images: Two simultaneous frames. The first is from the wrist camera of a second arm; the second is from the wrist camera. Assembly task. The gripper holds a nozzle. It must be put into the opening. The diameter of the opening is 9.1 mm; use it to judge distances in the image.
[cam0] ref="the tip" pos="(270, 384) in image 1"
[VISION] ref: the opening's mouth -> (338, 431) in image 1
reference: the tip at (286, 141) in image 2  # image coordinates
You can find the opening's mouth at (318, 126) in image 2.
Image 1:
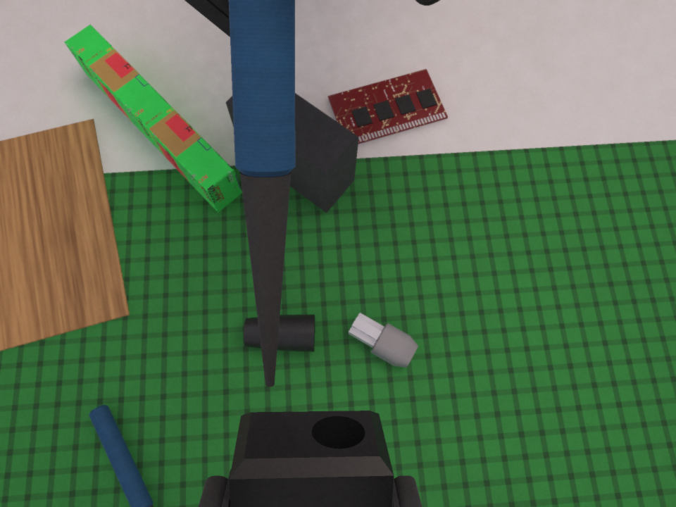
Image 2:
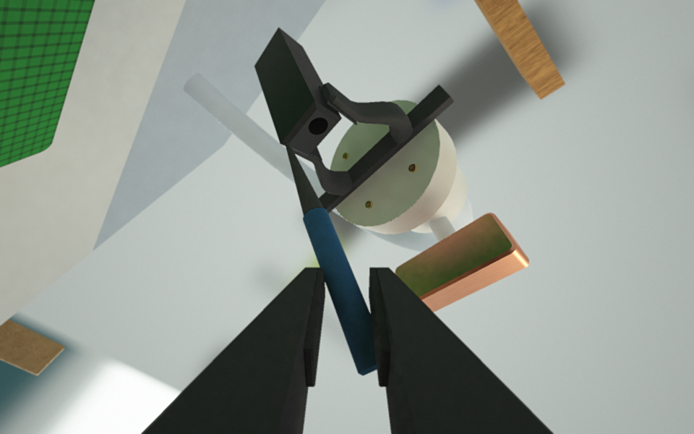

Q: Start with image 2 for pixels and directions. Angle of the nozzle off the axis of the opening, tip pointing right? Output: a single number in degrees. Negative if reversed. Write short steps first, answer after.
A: Tip at (286, 141)
50 mm back along its center line: (323, 237)
If it were straight, that would be at (319, 236)
The difference has a component of 2.8 px right
At about 2.9 px/mm, that's 2.8 / 2.9 = 1.0 mm
Its back end leans asin(1.0 / 50) = 1° that way, so its tip points left
=> -1

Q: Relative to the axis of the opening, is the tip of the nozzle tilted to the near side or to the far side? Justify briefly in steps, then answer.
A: Tip at (286, 141)
50 mm back along its center line: (323, 237)
If it were straight, that would be at (319, 236)
The difference has a component of 3.0 px to the far side
At about 1.44 px/mm, that's 3.0 / 1.44 = 2.1 mm
Its back end leans asin(2.1 / 50) = 2° that way, so its tip points to the near side
=> near side
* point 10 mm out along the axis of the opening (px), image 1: (340, 379)
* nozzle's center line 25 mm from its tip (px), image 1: (267, 256)
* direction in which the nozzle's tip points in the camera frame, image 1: [-0.02, 0.94, 0.33]
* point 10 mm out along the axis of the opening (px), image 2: (325, 140)
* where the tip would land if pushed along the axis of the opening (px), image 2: (284, 137)
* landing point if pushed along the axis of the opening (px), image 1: (270, 400)
